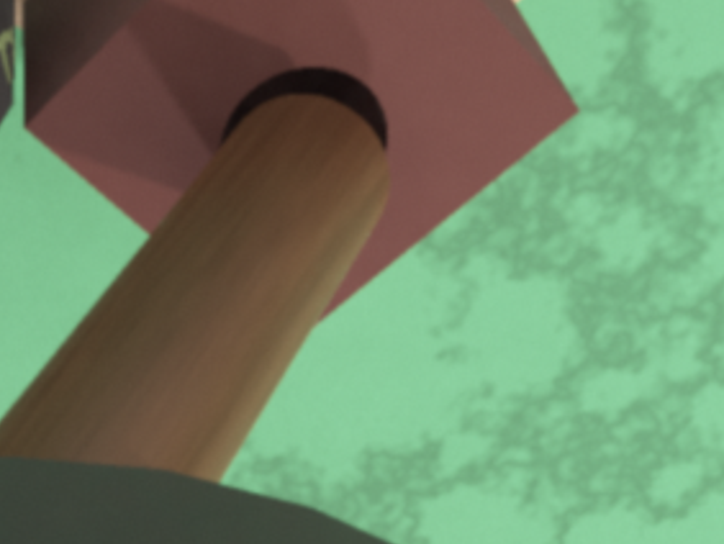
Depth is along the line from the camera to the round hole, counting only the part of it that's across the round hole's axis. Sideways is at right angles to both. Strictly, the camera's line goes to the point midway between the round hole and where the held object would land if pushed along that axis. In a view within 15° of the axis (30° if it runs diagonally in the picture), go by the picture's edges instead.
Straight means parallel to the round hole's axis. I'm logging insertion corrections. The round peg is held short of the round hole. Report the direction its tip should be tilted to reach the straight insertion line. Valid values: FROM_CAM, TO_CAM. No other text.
TO_CAM
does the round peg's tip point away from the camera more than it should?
yes
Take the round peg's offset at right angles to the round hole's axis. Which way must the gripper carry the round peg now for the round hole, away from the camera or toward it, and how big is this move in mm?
Toward the camera, 1.2 mm.
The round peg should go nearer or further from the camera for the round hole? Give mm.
Nearer, 1.2 mm.
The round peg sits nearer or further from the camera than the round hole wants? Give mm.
Further, 1.2 mm.
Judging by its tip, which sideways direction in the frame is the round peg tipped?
Right
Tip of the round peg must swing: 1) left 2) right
1
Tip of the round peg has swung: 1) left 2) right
2
